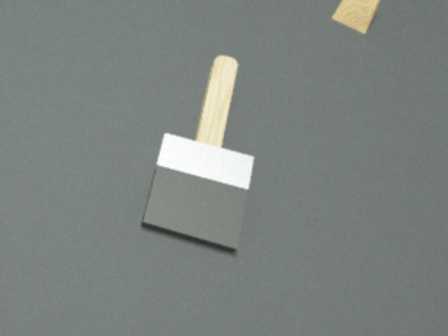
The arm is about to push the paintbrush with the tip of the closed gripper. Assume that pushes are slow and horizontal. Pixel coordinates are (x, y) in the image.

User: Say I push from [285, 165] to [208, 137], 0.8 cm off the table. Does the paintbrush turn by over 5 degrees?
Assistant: Yes

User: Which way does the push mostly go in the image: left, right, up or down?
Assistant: left
